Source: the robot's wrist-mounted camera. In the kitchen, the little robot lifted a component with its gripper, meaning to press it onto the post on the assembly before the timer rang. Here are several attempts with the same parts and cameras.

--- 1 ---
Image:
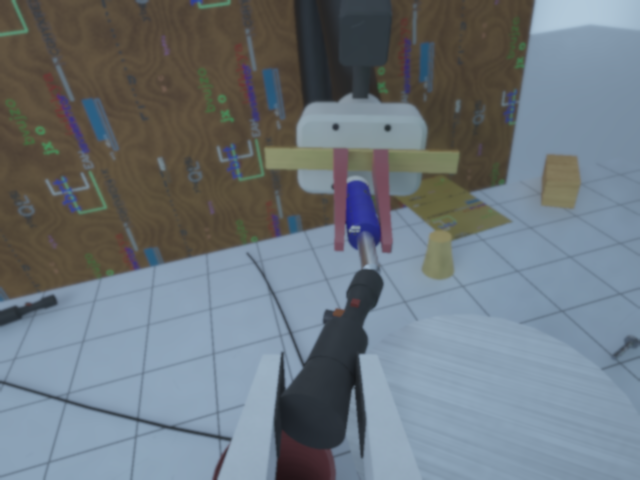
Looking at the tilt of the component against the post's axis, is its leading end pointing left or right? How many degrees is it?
right, 18°
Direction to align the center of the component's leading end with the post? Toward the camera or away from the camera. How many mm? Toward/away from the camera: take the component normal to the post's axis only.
0 mm

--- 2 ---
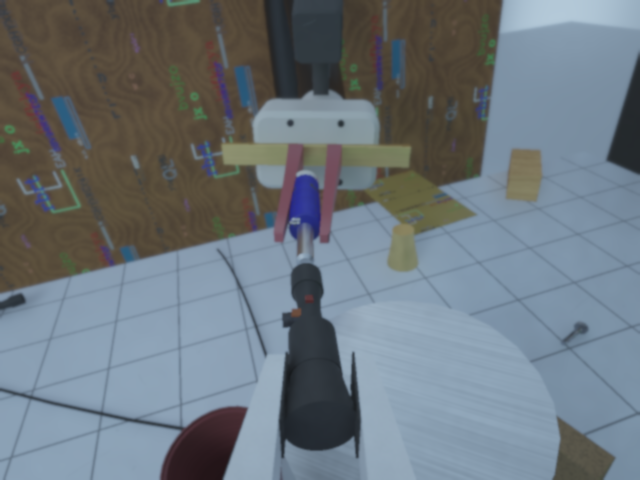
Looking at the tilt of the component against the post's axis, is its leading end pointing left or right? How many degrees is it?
left, 3°
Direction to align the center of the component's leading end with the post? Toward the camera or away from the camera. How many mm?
away, 1 mm

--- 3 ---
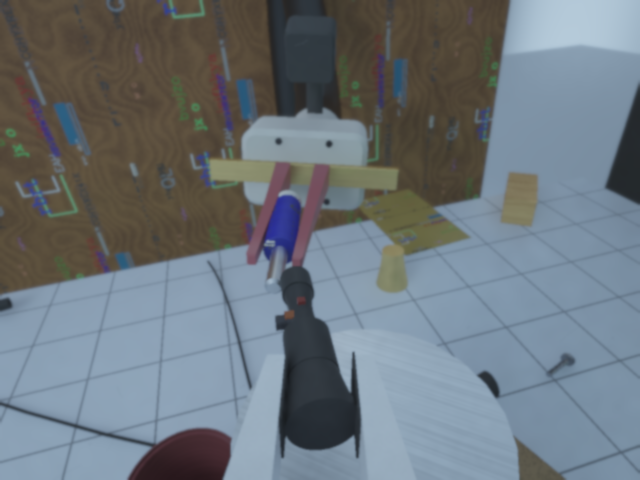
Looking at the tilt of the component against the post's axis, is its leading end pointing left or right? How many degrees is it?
left, 9°
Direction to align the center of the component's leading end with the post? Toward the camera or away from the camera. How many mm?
away, 9 mm

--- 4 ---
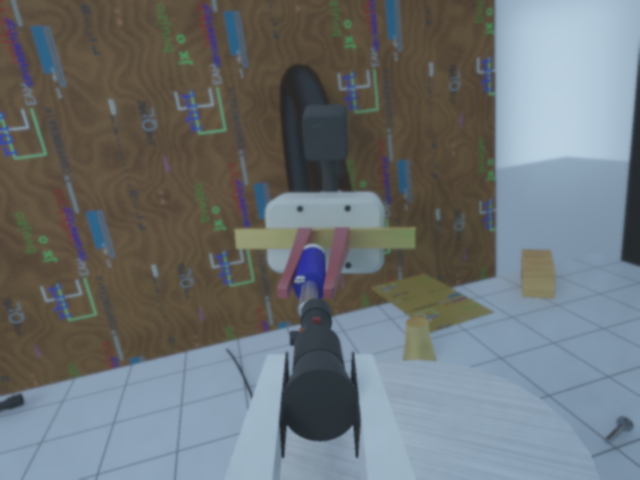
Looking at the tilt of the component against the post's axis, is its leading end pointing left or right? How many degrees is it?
left, 2°

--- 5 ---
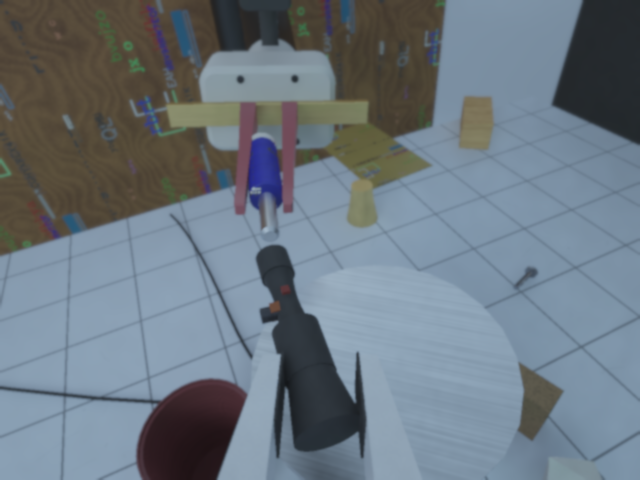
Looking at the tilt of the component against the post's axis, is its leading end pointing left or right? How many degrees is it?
left, 9°
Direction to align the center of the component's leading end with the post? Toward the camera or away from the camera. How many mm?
away, 2 mm
